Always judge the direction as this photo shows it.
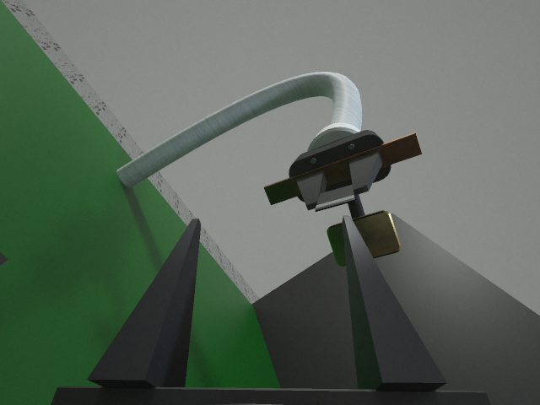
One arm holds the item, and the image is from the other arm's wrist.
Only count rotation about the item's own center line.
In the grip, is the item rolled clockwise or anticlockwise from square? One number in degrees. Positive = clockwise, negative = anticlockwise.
2
